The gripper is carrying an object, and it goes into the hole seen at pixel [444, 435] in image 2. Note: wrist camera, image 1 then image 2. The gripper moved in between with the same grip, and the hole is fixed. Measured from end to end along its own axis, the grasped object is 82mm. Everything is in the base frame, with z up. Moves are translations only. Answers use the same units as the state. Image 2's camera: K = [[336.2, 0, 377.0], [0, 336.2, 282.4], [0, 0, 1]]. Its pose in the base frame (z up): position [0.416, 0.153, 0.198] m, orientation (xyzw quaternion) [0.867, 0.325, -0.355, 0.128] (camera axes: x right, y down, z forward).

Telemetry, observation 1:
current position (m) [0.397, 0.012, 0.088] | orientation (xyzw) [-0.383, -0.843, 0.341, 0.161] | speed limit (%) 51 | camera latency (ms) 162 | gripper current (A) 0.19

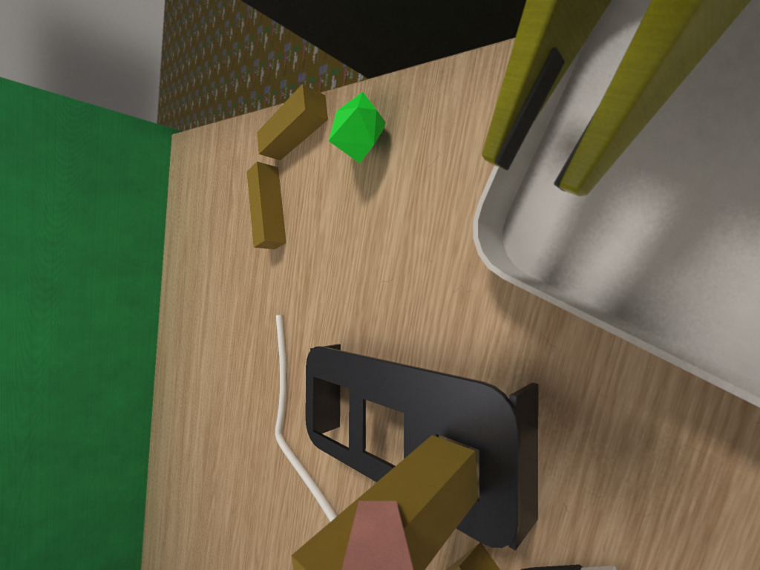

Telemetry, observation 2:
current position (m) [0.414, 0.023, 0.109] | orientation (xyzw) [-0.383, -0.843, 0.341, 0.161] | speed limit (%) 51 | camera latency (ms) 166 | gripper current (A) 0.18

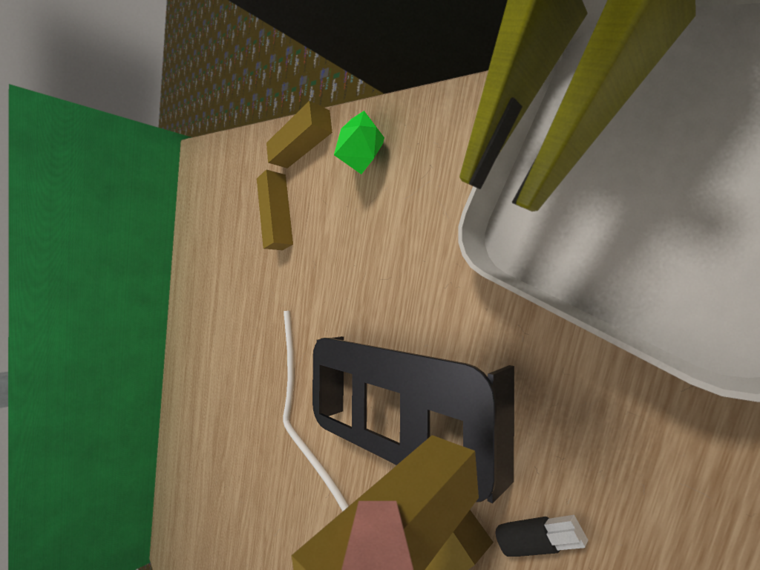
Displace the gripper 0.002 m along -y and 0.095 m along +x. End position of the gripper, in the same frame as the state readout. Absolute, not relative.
[0.509, 0.021, 0.109]
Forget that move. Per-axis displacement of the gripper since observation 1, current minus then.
[0.017, 0.011, 0.021]
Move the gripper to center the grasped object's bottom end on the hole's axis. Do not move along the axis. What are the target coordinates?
[0.398, 0.008, 0.109]
